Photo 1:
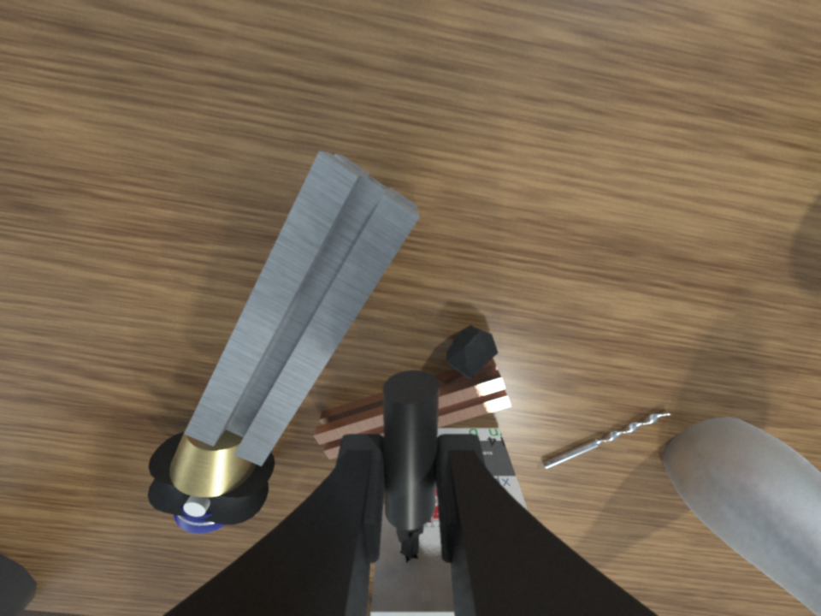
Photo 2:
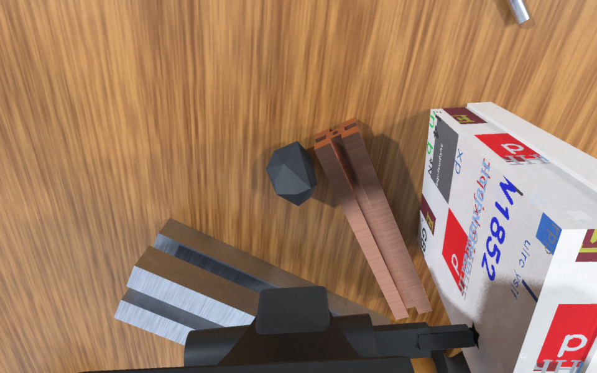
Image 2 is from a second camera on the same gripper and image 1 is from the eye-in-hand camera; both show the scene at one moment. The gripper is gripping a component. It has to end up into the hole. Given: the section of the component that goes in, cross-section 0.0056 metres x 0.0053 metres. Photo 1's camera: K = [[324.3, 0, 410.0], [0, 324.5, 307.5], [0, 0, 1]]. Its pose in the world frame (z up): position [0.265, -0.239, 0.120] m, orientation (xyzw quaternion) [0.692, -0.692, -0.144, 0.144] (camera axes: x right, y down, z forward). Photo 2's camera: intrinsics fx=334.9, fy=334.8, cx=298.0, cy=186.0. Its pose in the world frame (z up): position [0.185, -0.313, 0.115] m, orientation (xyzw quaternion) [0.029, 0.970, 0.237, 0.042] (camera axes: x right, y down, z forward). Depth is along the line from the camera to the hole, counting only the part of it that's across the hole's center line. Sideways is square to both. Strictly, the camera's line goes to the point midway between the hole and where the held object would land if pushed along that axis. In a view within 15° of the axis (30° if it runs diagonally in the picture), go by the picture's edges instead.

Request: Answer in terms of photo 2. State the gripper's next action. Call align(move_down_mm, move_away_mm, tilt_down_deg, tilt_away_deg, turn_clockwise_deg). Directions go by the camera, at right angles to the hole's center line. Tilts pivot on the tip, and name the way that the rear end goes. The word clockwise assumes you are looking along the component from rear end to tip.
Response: align(-0.2, 0.1, -4, 4, 20)
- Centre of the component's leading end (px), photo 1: (409, 550)
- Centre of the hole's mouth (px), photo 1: (410, 551)
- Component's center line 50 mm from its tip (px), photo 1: (410, 446)
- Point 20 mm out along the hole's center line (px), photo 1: (409, 510)
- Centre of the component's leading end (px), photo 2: (470, 336)
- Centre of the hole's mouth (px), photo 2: (474, 335)
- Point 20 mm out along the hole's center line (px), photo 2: (392, 335)
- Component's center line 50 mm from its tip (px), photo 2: (270, 350)
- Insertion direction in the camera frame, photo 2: [0.99, -0.04, -0.09]
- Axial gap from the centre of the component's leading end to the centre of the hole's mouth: 1 mm
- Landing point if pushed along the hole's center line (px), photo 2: (474, 336)
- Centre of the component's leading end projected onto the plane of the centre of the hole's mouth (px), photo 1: (409, 552)

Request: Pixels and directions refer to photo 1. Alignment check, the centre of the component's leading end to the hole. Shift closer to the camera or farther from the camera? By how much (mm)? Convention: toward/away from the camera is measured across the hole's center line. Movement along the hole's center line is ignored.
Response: 0 mm
